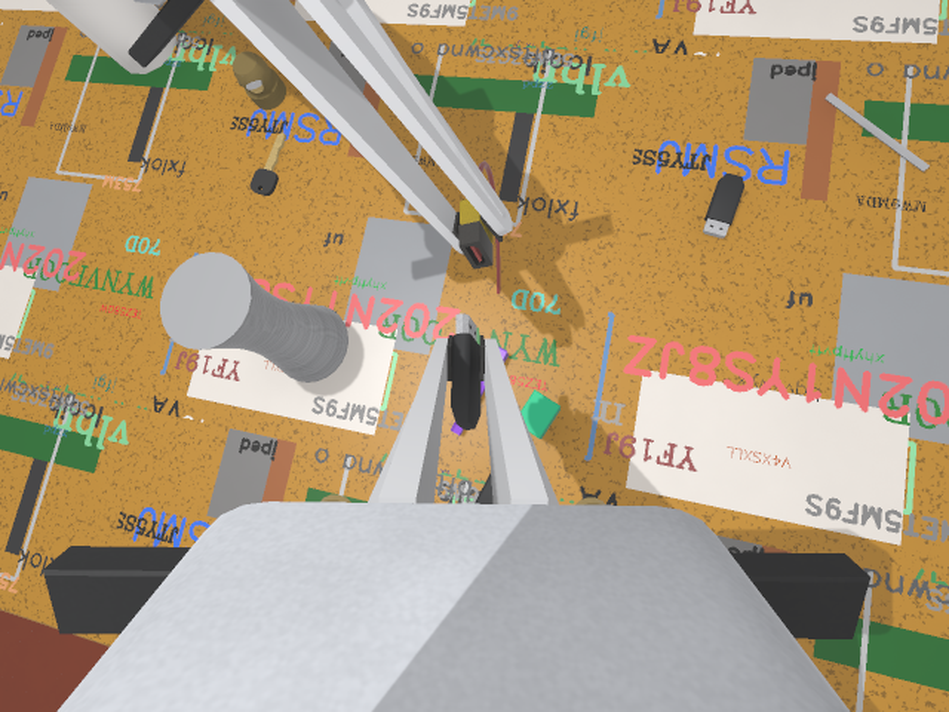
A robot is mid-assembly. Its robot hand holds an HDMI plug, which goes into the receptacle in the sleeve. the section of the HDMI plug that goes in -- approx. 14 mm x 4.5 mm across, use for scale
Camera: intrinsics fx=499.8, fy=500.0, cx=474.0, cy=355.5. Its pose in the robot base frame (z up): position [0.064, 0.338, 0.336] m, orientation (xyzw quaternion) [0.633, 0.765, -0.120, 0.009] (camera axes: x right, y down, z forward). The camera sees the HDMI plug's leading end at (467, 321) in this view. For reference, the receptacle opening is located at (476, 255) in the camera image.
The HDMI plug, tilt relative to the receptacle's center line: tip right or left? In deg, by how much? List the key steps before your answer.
Tip at (467, 321)
30 mm back along its center line: (466, 392)
If it were straight, that would be at (466, 392)
The difference has a component of 0.0 px left
At about 2.66 px/mm, that's 0.0 / 2.66 = 0.0 mm
Its rear end leans asin(0.0 / 30) = 0° that way
Answer: 0°
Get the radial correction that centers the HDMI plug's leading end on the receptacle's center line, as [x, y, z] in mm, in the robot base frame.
[-1.0, 3.4, 1.0]
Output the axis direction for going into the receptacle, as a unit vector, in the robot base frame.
[-0.95, -0.23, -0.22]
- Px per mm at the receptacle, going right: 2.4
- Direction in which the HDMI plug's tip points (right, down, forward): [0.01, -0.92, 0.39]
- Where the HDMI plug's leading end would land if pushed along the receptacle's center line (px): (468, 257)
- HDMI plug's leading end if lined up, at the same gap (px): (475, 319)
